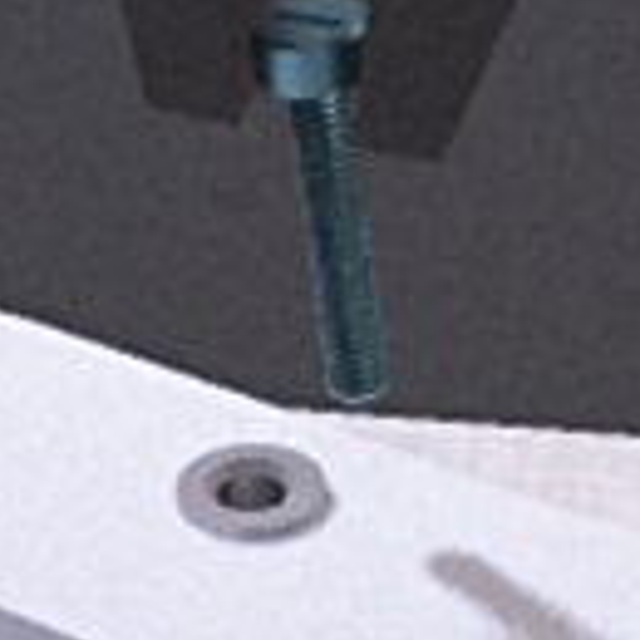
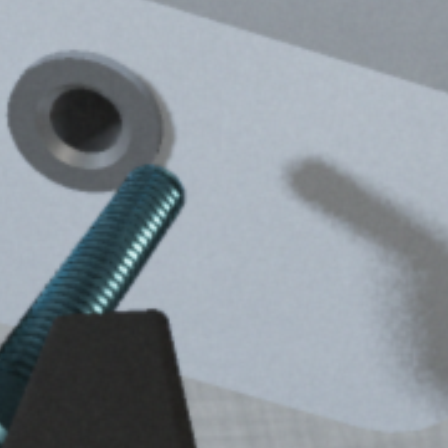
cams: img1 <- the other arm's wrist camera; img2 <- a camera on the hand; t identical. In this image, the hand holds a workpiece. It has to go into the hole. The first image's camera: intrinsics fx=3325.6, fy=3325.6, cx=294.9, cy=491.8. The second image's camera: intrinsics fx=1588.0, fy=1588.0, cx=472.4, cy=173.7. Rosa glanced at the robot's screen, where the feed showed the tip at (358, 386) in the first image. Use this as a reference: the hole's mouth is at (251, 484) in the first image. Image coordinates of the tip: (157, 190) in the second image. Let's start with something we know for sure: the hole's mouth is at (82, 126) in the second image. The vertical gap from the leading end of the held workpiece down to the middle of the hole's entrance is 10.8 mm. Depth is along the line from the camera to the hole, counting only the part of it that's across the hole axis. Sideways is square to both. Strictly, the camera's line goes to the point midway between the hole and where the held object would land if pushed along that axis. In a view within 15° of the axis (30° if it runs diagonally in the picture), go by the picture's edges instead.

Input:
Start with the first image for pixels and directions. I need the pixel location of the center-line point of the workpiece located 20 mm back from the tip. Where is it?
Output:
(329, 169)

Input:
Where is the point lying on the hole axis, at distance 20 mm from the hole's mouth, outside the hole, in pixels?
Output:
(245, 279)

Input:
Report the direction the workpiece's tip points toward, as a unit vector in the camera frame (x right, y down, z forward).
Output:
[0.12, 0.84, 0.53]

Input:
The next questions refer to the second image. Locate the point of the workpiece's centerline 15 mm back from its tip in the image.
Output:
(78, 301)

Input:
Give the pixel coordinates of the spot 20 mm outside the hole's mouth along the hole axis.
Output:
(1, 258)

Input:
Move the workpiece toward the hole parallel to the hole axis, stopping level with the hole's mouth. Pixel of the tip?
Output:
(190, 123)

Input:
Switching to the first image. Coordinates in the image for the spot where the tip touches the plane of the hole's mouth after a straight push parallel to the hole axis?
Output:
(359, 496)

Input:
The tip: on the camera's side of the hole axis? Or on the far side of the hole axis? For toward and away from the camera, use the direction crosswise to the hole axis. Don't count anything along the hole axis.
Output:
Camera's side

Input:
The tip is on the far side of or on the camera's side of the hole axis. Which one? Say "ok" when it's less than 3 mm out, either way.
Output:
ok

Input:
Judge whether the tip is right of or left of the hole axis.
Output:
Right

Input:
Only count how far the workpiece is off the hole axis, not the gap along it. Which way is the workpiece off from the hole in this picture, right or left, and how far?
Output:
Right, 9 mm

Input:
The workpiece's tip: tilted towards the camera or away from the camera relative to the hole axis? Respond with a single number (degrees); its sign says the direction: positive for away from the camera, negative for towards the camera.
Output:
-2

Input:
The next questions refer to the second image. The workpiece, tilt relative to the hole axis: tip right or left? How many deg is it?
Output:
5 degrees right

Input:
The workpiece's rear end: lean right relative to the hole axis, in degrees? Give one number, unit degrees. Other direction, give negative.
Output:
-5
